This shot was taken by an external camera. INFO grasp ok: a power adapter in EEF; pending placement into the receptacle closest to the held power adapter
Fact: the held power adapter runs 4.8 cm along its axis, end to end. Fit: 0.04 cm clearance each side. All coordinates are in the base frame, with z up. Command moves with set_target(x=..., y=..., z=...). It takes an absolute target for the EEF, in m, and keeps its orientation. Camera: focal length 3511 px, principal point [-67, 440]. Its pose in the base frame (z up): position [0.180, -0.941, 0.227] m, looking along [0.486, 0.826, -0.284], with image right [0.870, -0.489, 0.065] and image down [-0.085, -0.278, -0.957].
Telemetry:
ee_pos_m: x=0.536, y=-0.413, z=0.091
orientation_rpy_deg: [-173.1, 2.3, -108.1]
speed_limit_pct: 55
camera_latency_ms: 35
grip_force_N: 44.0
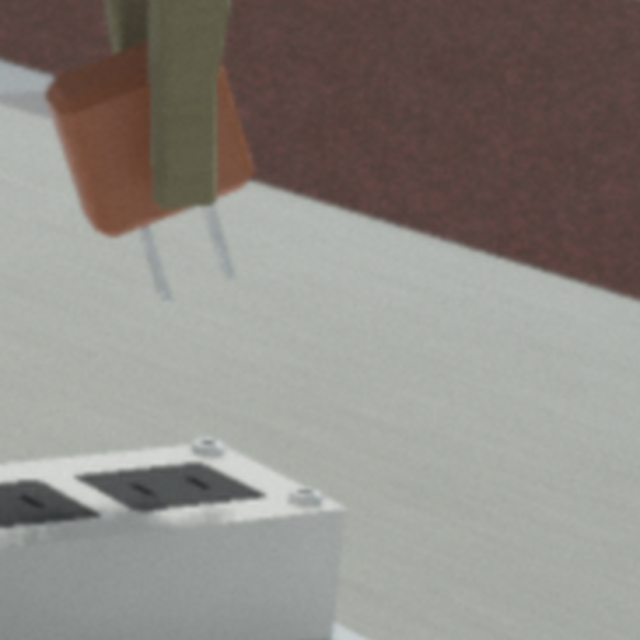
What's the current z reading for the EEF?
0.091 m

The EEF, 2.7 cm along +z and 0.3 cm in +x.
set_target(x=0.539, y=-0.413, z=0.118)
